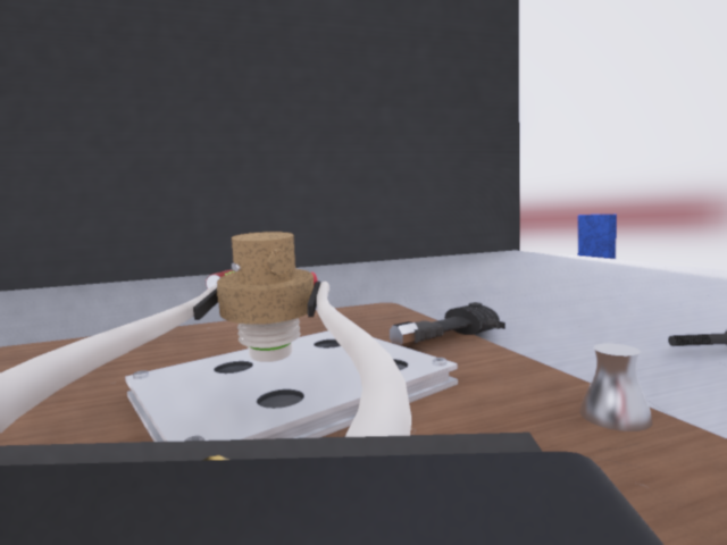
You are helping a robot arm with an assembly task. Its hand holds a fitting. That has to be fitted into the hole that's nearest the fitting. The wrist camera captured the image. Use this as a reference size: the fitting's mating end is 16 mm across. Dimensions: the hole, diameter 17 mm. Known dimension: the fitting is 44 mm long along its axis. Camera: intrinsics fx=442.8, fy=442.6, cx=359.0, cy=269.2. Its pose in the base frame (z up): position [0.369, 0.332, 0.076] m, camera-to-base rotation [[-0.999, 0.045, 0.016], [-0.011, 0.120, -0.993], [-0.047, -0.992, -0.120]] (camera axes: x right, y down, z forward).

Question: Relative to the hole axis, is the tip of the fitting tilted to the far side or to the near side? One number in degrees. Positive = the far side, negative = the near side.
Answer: 6

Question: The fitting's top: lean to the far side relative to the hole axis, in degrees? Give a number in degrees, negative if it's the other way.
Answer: -6

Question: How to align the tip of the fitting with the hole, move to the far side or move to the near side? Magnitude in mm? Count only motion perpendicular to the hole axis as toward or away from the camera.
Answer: near side, 1 mm

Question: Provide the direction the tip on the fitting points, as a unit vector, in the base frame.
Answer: [0.03, -0.10, -1.00]

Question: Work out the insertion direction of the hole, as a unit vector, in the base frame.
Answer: [0.00, 0.00, -1.00]

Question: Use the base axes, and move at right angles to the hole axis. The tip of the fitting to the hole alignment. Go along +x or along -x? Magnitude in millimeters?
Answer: -x, 2 mm

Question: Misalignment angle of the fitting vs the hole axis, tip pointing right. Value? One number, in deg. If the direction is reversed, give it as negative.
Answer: 0

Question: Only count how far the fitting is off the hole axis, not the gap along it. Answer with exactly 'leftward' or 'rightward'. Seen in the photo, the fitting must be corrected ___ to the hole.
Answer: rightward

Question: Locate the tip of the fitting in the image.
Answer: (271, 353)

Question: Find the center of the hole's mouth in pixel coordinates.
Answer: (280, 398)

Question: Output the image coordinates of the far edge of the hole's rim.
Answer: (279, 389)

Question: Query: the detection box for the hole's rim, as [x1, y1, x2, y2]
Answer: [257, 389, 303, 407]

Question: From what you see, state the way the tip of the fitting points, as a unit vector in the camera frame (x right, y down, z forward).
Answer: [0.02, 0.98, 0.21]

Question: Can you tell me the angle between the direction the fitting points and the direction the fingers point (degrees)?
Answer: 90 degrees

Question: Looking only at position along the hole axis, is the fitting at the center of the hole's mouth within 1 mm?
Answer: no

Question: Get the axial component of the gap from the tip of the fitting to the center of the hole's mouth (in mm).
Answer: 17 mm

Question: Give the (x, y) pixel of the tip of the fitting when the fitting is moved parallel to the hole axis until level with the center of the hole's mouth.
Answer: (274, 398)

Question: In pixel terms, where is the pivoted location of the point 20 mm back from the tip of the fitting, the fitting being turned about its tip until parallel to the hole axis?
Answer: (267, 301)
